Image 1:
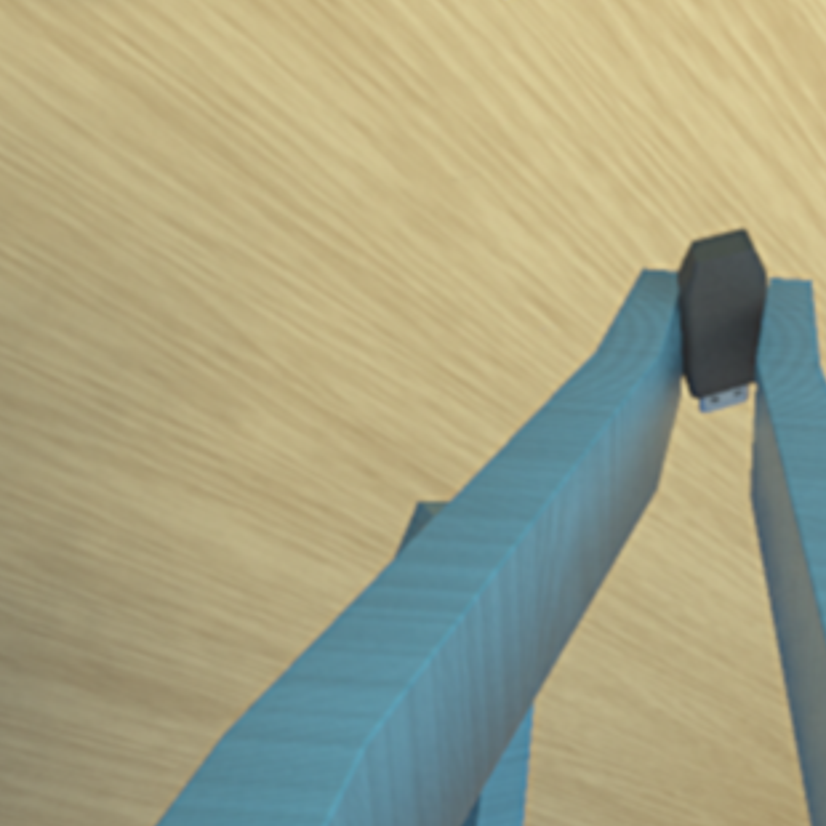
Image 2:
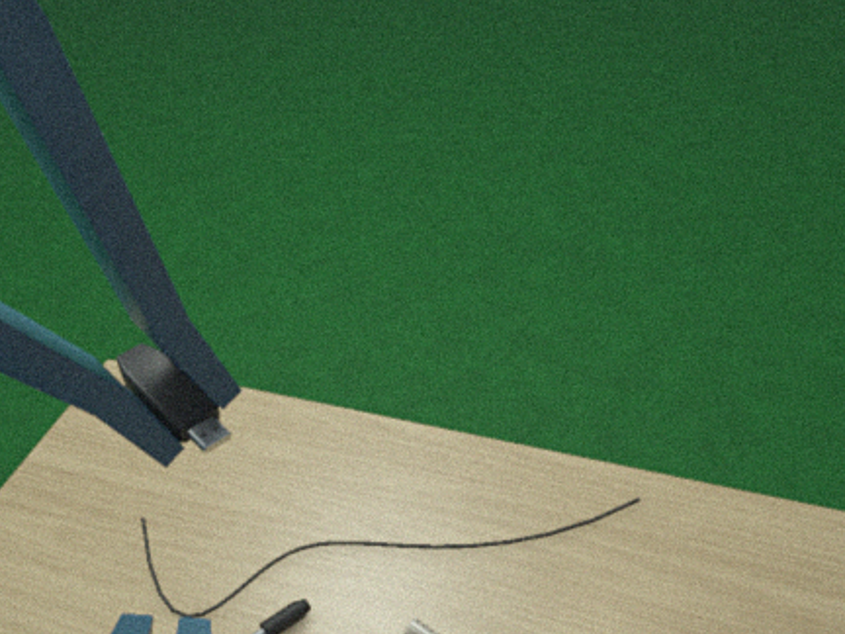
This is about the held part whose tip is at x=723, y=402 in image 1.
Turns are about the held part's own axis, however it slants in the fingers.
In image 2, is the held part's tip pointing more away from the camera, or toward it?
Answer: toward
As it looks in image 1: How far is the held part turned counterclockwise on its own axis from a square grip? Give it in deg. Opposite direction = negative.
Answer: 24.1
